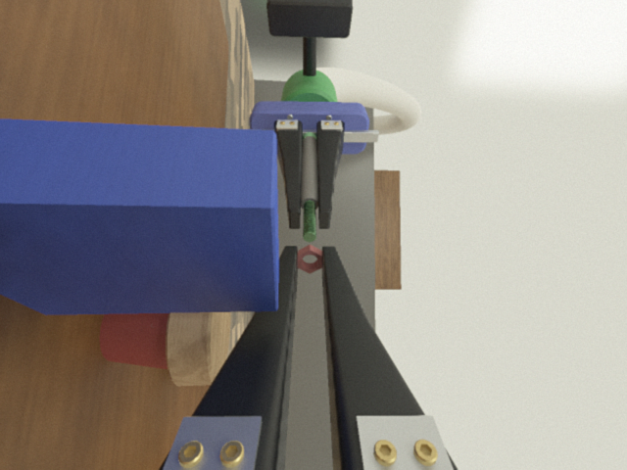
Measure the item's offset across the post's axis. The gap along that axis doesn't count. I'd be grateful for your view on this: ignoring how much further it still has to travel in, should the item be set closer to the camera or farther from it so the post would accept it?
closer
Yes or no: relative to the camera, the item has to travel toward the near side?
Yes
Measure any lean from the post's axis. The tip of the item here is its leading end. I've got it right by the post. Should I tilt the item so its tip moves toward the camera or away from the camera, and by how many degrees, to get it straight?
Tip toward the camera, 18°
